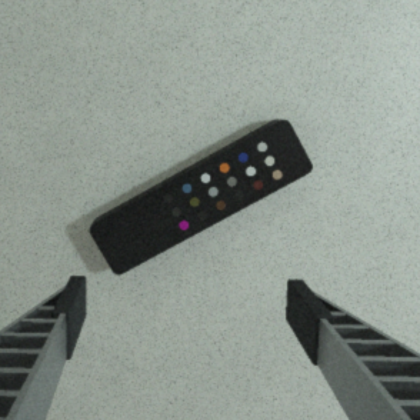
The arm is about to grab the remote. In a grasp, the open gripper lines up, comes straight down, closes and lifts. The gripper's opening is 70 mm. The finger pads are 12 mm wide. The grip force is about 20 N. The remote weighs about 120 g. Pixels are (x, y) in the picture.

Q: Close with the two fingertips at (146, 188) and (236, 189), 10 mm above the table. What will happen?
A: A finger hits the remote on the way in.
